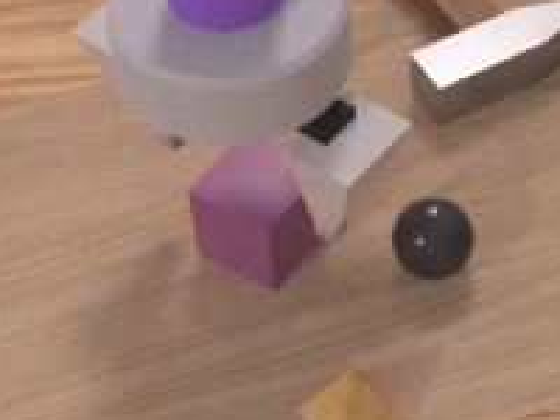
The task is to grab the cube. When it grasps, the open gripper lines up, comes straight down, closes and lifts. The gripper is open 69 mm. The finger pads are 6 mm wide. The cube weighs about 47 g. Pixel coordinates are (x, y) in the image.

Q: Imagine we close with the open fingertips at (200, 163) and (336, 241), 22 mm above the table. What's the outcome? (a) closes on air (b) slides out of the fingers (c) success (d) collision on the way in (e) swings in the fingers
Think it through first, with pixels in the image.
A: Way in: clear.
The fingers overlap it by 16 mm from their tips.
Width at the pads: 37 mm
Once gripped, the pads press on it head-on.
Weight: about 47 g
Center of mass: (260, 211), 3 mm horizontally from the middle of where it's gripped
The pads can hold that.
Answer: c
